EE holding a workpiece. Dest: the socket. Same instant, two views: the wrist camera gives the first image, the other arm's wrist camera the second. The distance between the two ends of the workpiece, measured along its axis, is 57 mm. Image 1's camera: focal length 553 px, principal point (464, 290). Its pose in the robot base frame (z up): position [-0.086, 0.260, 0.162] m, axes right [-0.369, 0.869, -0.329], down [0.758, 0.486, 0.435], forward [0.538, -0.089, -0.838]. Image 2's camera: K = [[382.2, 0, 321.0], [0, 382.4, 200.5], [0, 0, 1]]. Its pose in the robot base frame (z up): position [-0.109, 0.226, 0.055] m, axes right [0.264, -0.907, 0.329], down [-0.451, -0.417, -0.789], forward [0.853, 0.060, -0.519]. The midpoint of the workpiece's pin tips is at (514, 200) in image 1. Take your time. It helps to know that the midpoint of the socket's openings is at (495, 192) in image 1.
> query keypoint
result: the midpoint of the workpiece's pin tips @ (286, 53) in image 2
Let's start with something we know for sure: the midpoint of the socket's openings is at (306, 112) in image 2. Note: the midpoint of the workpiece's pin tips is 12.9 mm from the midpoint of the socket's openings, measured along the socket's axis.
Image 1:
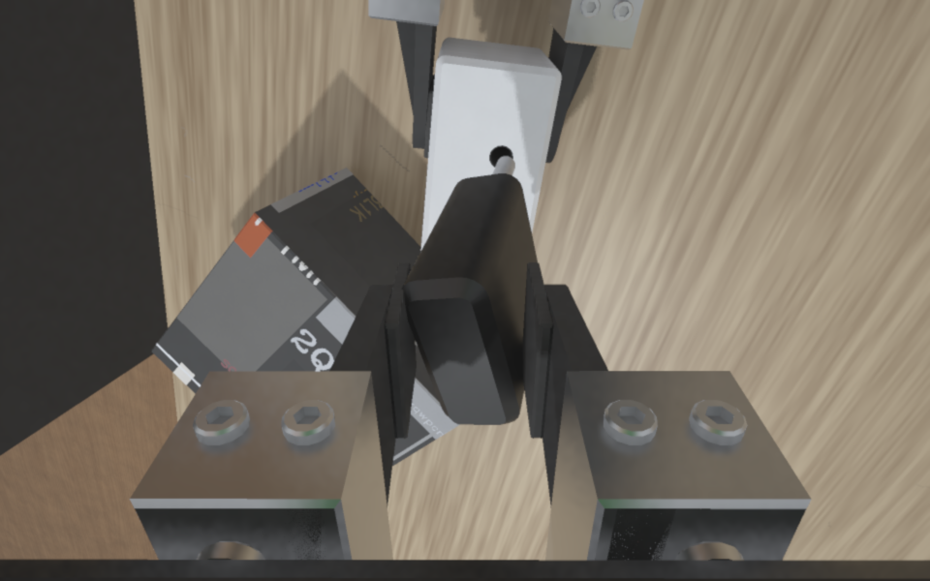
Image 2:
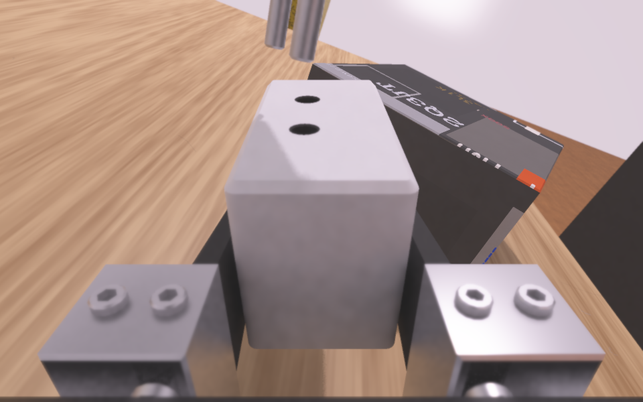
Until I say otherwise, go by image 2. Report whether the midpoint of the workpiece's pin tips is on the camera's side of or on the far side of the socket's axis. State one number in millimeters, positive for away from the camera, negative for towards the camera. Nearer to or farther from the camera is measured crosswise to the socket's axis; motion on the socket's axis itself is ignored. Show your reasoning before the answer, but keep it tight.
Image 2: tip at (286, 53), socket at (306, 112)
Image 1: tip at (514, 200), socket at (495, 192)
Let g be the gap along the axis, d the offset away from image 2's camera, and s the offset to the right in image 2
s ≈ -3.7 mm
In image 2 it looks 11.2 mm out along the axis: 0.94 g + 0.33 d + 0.01 s = 11.2
In image 1 it looks 2.5 mm out along the axis: 0.36 g + 0.92 d - 0.18 s = 2.5
Solving: g = 13.0 mm, d = -3.1 mm
Answer: -3.1
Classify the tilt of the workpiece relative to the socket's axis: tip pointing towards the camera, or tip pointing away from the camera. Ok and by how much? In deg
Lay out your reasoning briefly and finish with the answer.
If it were straight, the workpiece would be seen about 79° from end-on
It's seen about 86° from end-on
Its tail end leans 86 - 79 = 7° away from the camera, so its tip points towards the camera
Answer: 7° towards
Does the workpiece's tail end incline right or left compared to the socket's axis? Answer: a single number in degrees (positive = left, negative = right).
-12
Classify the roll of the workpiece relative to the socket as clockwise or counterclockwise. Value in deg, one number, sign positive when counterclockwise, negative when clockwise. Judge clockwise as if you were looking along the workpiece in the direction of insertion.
20
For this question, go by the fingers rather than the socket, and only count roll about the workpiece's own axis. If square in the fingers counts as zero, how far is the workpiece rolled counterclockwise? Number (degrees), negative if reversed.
14
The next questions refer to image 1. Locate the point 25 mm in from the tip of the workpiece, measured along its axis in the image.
(495, 257)
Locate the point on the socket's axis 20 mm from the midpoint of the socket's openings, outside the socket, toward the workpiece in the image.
(499, 223)
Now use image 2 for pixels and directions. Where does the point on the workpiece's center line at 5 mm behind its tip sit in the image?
(290, 25)
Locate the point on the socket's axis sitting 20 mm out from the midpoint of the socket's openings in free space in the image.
(303, 11)
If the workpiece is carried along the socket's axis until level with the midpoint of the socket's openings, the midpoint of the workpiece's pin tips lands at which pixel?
(289, 118)
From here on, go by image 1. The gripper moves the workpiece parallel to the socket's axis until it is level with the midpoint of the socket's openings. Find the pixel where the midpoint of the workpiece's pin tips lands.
(510, 182)
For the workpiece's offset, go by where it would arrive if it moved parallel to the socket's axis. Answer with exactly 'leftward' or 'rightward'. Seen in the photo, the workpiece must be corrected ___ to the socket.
leftward
